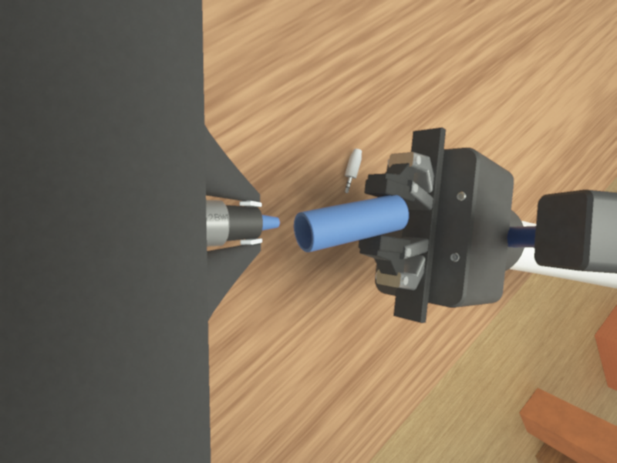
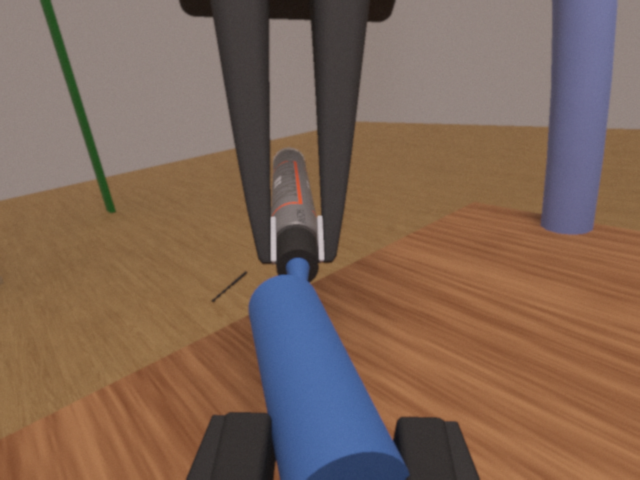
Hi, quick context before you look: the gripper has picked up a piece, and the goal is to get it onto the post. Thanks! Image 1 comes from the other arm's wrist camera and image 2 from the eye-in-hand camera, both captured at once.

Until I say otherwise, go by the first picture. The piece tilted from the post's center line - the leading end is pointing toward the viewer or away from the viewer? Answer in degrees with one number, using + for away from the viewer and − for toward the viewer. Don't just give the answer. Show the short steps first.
Leading end at [303, 232]
50 mm back along its center line: [388, 213]
If it were straight, that would be at [384, 230]
The difference has a component of 5.5 px toward the viewer
At about 1.41 px/mm, that's 5.5 / 1.41 = 3.9 mm
Its rear end leans asin(3.9 / 50) = 4° that way, so its leading end points away from the viewer
Answer: +4

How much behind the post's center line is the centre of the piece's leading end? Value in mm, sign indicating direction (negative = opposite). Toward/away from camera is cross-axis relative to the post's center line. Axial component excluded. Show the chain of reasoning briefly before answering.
The first picture: leading end at [303, 232], post at [276, 222]
The second picture: leading end at [283, 305], post at [299, 285]
Let g be the gap along the axis, d the offset away from the first picture's camera, and s the offset downward in the first picture
s ≈ 4.6 mm
In the first picture it looks 11.5 mm out along the axis: 0.88 g - 0.48 d + 0.01 s = 11.5
In the second picture it looks 4.9 mm out along the axis: 0.54 g + 0.84 d - 0.07 s = 4.9
Solving: g = 12.1 mm, d = -1.6 mm
Answer: -1.6

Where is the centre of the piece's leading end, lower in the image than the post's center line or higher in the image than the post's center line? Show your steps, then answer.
Leading end at [303, 232], post at [276, 222]
Gap along the axis ≈ 12.2 mm
Pushed straight on, it lands at [279, 233]
Its miss has a component of 10.8 px toward the bottom of the picture
Scale that way ≈ 2.33 px/mm
Offset = 10.8 / 2.33 = 4.6 mm
Answer: lower

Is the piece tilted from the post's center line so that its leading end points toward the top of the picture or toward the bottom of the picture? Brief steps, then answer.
Leading end at [303, 232]
50 mm back along its center line: [388, 213]
If it were straight, that would be at [384, 230]
The difference has a component of 16.0 px toward the top of the picture
At about 1.95 px/mm, that's 16.0 / 1.95 = 8.2 mm
Its rear end leans asin(8.2 / 50) = 9° that way, so its leading end points toward the bottom of the picture
Answer: down
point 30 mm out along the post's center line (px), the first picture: [332, 221]
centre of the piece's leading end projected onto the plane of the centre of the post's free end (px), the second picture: [283, 281]

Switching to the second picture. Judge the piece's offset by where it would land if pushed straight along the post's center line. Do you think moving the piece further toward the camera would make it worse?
Yes

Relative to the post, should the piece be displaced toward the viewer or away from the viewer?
Away from the viewer

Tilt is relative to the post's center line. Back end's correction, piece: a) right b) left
b

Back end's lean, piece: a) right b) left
a

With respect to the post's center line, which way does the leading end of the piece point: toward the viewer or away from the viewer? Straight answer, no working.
away

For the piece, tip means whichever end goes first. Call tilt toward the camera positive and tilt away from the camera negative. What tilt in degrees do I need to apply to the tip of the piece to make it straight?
+4°
